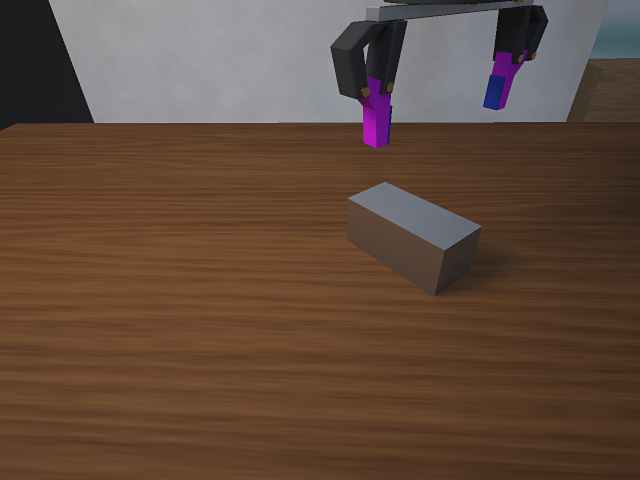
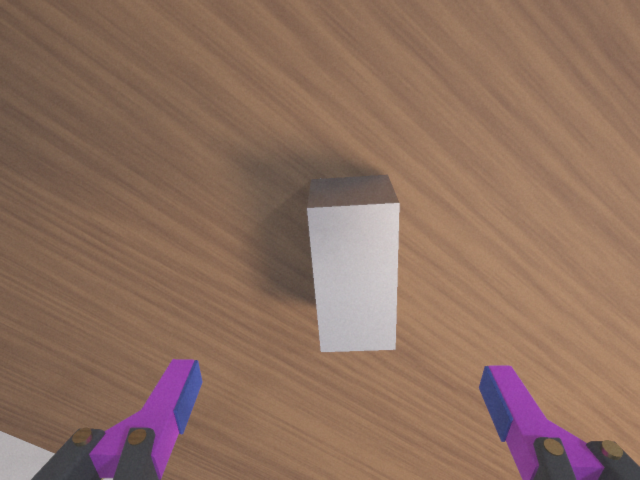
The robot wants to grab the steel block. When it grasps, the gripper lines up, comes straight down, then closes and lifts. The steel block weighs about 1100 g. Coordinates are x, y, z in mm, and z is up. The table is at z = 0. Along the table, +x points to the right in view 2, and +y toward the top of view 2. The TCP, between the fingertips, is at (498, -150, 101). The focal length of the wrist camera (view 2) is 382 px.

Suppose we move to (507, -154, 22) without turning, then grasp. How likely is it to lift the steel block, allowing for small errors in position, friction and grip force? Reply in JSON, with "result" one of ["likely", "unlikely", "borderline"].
{"result": "likely"}

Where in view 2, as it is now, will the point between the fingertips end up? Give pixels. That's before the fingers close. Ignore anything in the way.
(354, 263)

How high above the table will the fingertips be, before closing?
22 mm

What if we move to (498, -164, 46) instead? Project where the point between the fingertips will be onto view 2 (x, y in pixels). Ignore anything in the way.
(336, 307)

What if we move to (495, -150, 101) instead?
(331, 373)

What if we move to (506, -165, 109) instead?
(361, 423)

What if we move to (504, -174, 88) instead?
(351, 391)
